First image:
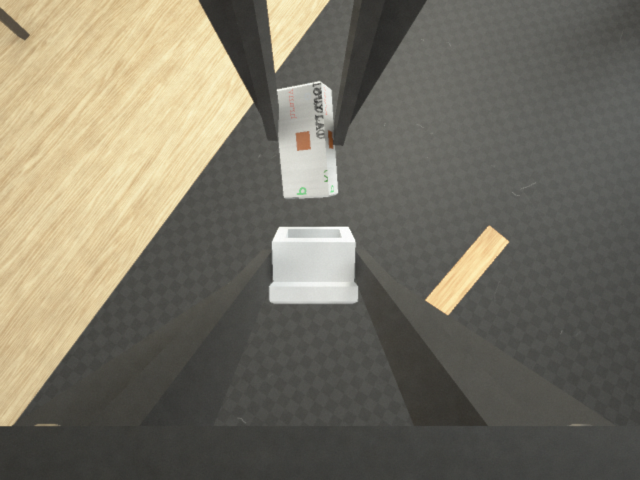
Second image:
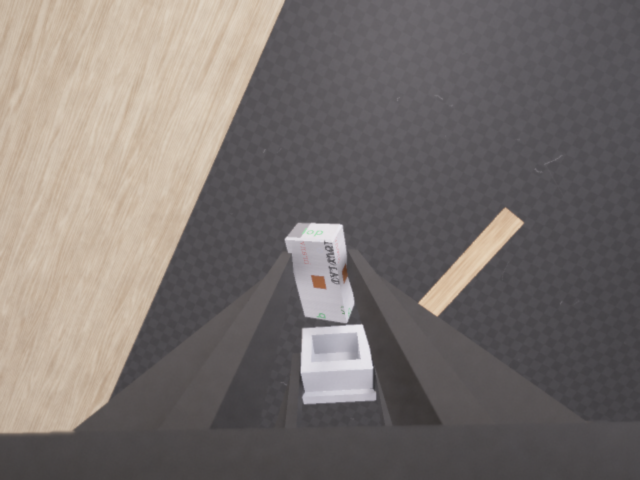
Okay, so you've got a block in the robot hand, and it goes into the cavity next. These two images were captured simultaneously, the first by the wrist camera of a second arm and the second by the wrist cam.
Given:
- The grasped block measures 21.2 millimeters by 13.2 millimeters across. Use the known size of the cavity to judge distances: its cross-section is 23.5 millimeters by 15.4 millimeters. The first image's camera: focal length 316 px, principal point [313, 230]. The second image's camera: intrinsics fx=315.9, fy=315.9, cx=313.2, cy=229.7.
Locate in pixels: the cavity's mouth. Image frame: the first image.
[313, 233]
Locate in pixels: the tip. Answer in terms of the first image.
[311, 196]
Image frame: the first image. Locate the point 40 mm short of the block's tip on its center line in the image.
[304, 104]
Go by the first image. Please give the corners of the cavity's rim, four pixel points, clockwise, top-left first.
[288, 229], [339, 229], [342, 238], [285, 238]
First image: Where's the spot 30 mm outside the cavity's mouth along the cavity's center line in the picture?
[313, 162]
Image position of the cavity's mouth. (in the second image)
[335, 346]
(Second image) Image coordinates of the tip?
[330, 310]
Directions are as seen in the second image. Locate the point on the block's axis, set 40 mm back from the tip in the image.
[316, 243]
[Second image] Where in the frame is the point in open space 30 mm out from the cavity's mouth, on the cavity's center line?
[330, 304]
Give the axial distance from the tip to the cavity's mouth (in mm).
14 mm
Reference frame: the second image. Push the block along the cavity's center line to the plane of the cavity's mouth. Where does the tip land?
[332, 329]
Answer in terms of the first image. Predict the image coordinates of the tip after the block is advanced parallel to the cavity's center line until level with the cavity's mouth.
[311, 227]
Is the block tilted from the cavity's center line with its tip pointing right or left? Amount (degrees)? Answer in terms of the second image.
right, 4°
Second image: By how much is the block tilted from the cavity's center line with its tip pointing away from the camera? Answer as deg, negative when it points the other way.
-4
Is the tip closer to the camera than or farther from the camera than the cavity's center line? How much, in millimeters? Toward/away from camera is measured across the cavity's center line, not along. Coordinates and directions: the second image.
farther, 10 mm
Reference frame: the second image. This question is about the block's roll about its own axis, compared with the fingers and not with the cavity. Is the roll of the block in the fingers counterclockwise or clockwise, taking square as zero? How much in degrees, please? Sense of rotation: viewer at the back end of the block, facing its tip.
clockwise, 21°
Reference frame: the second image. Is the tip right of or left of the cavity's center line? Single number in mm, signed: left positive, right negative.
1
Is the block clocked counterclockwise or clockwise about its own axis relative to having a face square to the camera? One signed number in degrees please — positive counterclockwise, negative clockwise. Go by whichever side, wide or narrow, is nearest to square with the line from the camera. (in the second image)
-27
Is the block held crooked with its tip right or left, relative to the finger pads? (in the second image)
right
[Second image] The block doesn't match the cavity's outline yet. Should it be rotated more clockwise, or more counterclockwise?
It should be rotated more counterclockwise.
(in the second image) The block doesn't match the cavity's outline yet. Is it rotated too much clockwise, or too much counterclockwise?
It's rotated too much clockwise.
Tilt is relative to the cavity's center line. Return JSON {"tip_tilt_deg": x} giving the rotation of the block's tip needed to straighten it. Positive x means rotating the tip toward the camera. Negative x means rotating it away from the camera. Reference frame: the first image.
{"tip_tilt_deg": -4}
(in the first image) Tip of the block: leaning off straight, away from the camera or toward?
Toward
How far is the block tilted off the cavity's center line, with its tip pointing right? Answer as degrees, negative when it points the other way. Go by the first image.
4
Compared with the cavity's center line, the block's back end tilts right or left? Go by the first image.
left
